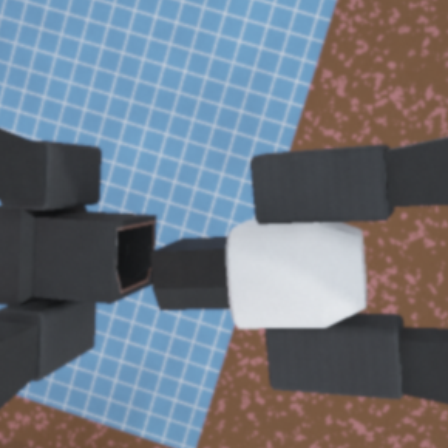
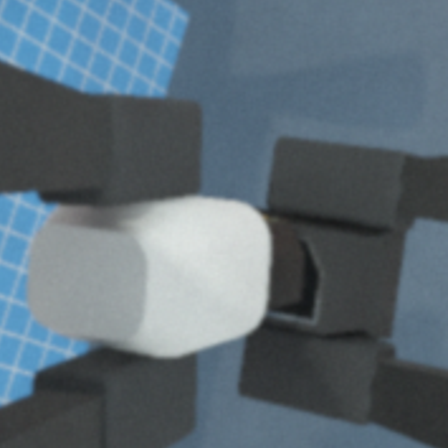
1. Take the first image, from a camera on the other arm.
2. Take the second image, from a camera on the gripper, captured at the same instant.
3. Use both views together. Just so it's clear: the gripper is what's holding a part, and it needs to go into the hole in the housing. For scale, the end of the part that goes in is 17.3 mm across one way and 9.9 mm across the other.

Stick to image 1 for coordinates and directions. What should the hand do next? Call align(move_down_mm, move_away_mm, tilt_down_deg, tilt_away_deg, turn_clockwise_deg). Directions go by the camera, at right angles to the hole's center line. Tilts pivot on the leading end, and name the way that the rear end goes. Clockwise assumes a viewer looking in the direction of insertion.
align(-2.6, 0.0, 6, 1, 2)
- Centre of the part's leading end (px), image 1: (168, 273)
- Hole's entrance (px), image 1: (135, 255)
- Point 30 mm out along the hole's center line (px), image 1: (310, 268)
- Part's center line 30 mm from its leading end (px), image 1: (348, 267)
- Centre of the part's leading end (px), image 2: (244, 252)
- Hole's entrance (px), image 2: (261, 271)
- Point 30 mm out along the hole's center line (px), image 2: (131, 271)
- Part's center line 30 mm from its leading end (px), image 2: (100, 279)
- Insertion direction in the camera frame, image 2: [0.39, 0.12, 0.91]
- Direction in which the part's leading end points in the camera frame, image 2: [0.40, 0.02, 0.91]
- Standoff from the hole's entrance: 0.0061 m
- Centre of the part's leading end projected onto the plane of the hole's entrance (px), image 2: (267, 253)
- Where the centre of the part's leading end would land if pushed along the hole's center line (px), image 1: (134, 270)
